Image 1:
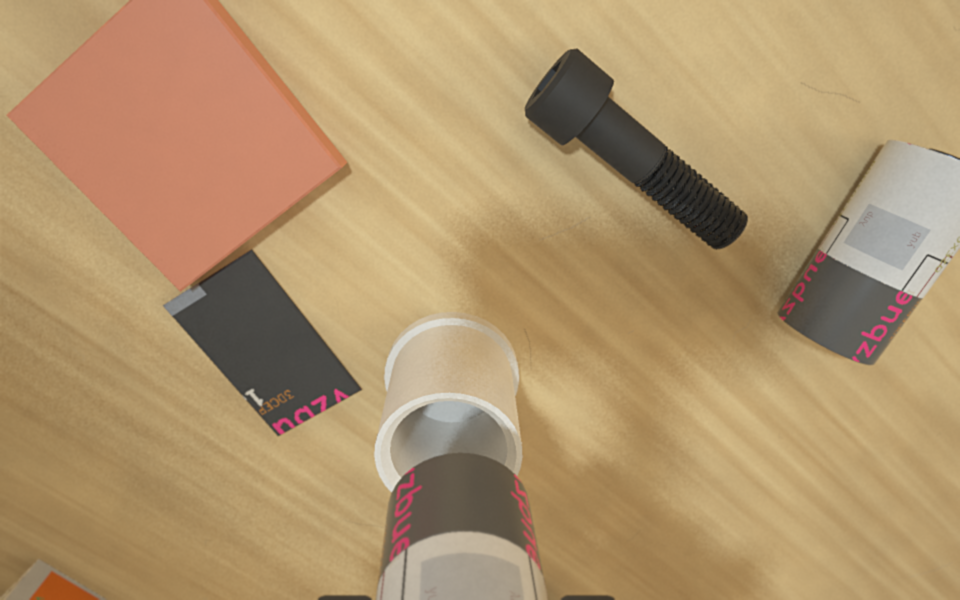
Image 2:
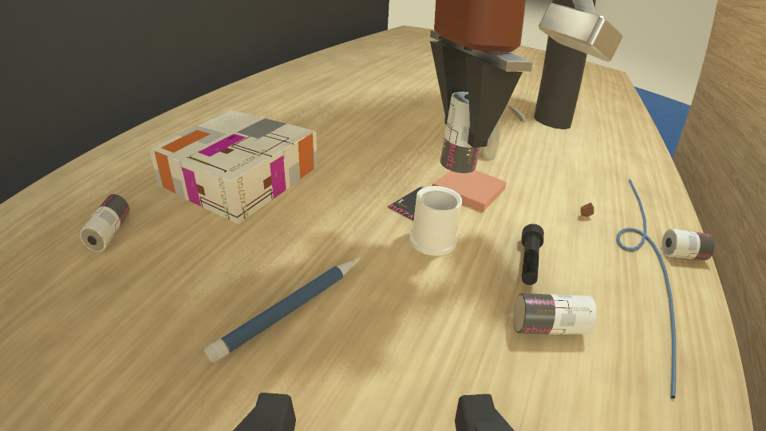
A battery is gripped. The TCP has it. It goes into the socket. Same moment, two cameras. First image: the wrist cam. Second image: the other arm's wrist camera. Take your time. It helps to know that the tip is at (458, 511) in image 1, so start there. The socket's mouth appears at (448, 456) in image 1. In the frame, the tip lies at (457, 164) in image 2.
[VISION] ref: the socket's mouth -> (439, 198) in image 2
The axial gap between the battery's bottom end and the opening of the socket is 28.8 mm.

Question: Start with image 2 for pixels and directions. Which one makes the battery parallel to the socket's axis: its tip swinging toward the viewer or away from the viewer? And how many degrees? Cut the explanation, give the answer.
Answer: toward, 0.7 degrees
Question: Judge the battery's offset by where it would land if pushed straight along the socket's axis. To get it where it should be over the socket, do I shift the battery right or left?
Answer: left
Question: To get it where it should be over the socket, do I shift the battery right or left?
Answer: left
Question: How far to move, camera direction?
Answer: 2.3 mm toward the camera.
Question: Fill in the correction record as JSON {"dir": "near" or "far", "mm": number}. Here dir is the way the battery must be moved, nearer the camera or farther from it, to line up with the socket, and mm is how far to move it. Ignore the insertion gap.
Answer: {"dir": "near", "mm": 2.3}
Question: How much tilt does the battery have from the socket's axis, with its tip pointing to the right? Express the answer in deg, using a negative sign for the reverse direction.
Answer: -2.5
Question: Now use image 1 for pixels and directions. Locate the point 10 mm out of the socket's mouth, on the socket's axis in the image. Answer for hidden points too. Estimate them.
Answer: (447, 485)
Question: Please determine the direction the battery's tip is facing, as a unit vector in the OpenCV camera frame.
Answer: [-0.05, -0.36, 0.93]
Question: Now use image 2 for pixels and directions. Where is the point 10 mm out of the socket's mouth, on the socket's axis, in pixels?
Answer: (441, 186)
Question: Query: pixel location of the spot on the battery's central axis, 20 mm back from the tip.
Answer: (463, 139)
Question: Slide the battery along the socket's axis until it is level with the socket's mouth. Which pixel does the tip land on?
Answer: (452, 198)
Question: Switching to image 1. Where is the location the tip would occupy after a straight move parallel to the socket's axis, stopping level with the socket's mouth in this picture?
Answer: (460, 422)
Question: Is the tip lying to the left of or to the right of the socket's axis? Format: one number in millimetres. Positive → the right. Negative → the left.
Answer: 2.4
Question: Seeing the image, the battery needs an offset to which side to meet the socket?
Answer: The left
